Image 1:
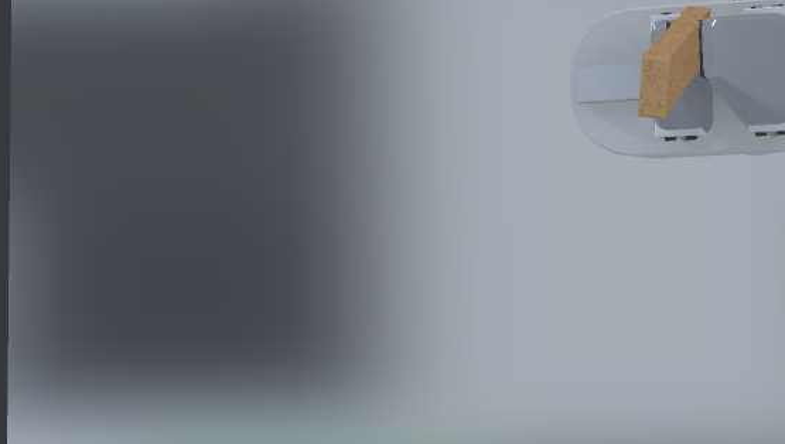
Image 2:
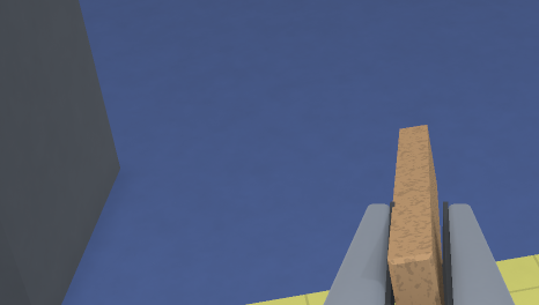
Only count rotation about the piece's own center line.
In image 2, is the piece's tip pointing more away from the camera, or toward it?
away

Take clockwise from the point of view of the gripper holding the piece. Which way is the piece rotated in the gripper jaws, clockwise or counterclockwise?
counterclockwise
